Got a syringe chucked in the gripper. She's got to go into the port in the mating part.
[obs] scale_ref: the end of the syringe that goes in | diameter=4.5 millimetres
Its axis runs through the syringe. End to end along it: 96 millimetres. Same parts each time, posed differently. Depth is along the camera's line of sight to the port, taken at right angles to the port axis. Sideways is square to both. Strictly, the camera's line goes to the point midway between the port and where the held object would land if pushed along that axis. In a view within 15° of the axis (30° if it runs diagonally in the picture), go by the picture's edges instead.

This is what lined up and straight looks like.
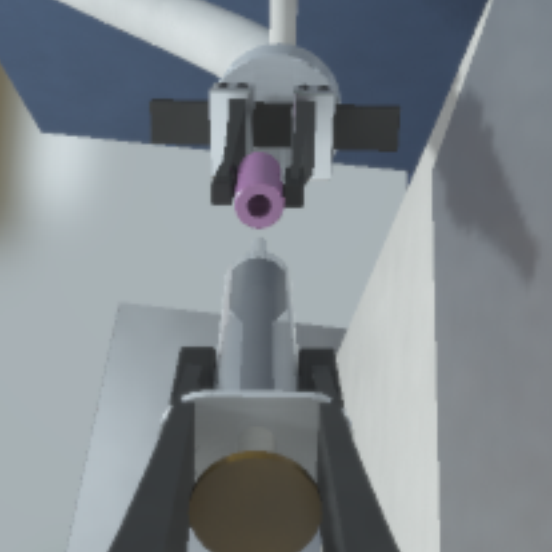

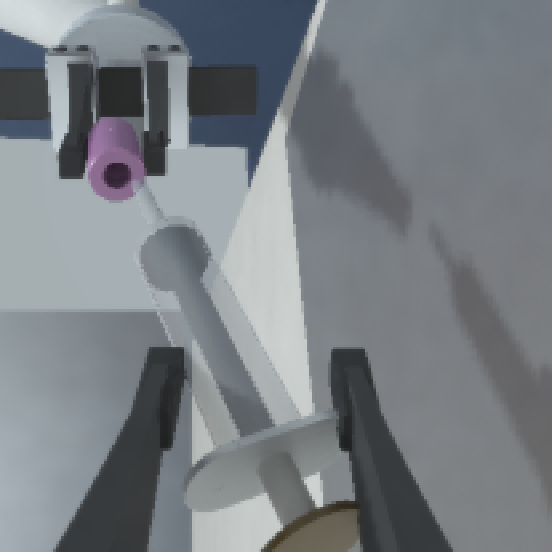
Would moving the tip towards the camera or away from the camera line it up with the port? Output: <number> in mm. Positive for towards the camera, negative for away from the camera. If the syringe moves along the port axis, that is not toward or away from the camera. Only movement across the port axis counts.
-2
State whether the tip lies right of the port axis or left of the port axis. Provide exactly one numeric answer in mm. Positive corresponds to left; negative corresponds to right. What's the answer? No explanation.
-5
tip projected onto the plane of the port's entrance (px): (134, 165)
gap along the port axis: 16 mm

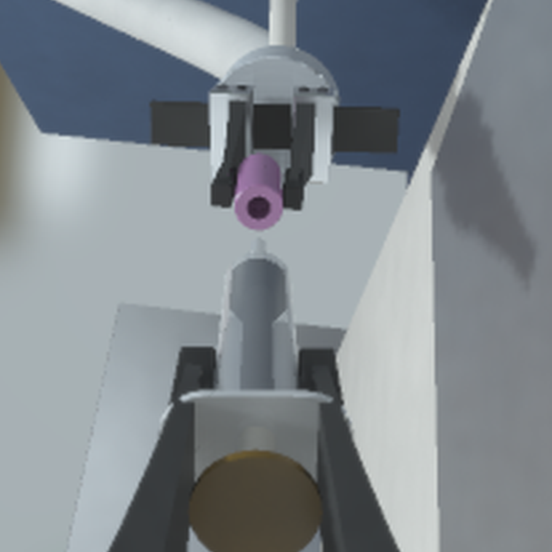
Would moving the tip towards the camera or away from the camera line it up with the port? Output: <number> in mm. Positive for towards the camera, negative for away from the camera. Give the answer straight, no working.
-1
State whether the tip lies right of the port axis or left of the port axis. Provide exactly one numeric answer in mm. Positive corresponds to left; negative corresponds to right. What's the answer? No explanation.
0
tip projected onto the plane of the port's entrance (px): (259, 205)
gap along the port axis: 30 mm

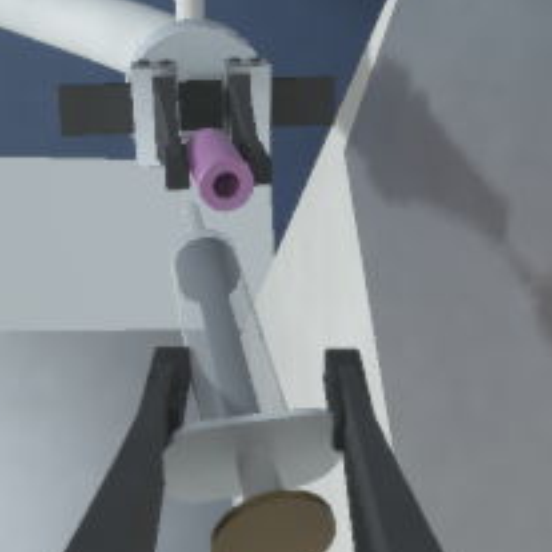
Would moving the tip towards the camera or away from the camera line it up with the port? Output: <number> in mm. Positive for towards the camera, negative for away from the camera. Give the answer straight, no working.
0
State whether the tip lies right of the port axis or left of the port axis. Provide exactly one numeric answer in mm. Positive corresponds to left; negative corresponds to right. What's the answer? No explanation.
11
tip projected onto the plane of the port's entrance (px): (189, 202)
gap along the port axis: 4 mm

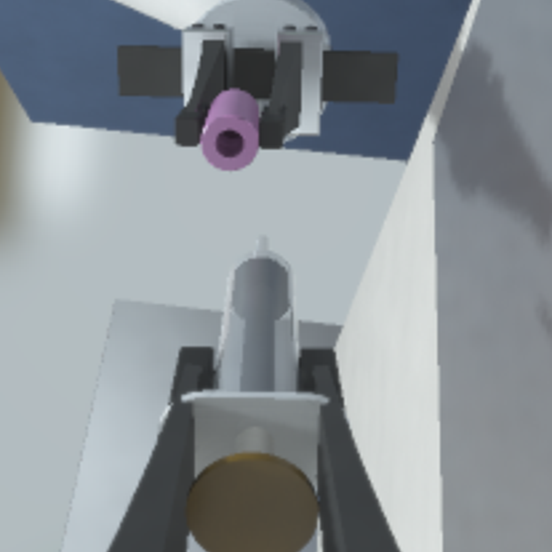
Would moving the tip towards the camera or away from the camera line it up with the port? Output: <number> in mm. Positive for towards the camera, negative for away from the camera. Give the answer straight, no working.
27
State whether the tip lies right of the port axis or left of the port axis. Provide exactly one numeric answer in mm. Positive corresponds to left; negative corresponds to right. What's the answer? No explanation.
-10
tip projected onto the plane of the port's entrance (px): (263, 240)
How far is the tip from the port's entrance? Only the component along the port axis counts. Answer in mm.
Unclear from this far: probably 0 to 16 mm. A closer look would help.

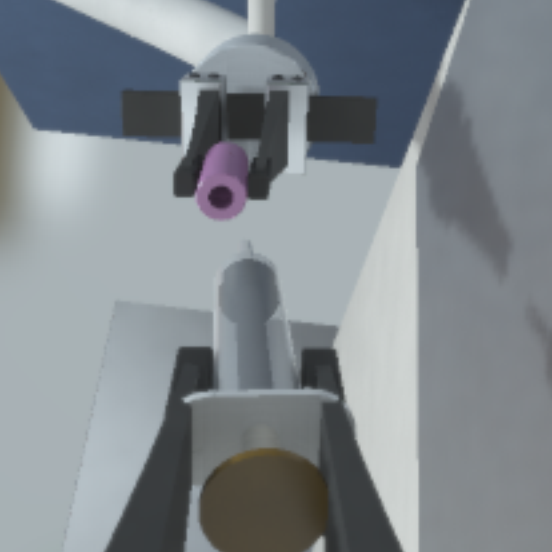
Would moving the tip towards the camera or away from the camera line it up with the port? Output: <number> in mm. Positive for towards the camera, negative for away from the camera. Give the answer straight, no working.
5
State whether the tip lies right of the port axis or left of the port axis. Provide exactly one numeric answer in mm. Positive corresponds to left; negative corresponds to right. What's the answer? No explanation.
-8
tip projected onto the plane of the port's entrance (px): (246, 214)
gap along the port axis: 23 mm

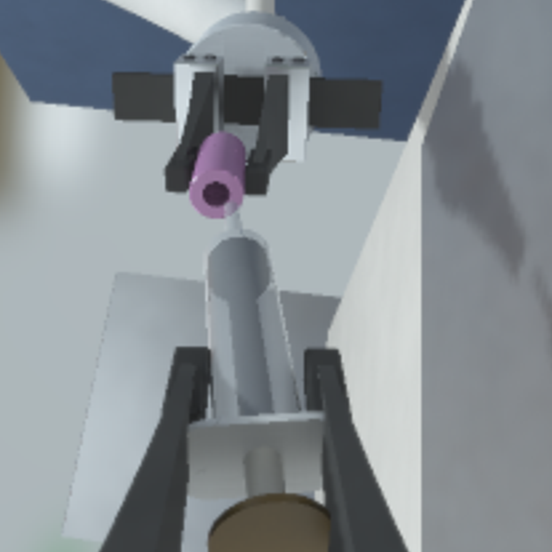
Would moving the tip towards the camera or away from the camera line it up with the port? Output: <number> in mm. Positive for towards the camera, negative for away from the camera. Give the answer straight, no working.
-1
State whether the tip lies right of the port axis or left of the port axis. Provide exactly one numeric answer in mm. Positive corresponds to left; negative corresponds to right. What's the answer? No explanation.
-4
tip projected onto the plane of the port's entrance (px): (232, 193)
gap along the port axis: 10 mm

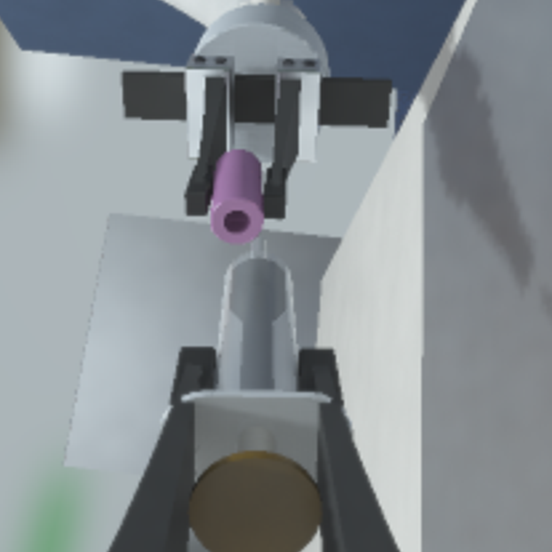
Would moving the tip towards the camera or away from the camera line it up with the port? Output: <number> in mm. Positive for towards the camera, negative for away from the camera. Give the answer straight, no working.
0
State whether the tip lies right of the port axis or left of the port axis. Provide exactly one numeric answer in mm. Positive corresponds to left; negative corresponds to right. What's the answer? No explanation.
-6
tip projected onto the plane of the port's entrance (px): (258, 222)
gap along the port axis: 11 mm
